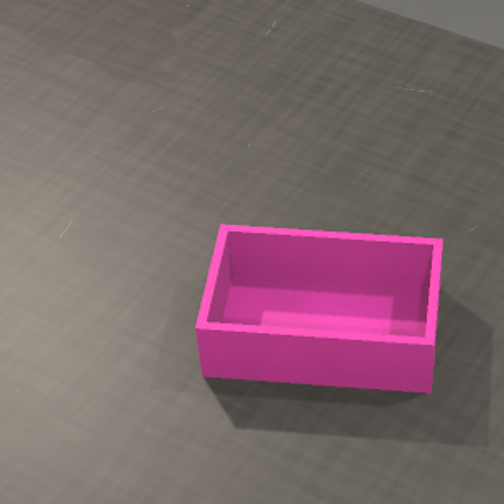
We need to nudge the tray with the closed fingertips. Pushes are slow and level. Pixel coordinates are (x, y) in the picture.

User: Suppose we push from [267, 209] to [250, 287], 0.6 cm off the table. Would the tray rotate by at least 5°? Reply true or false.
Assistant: true
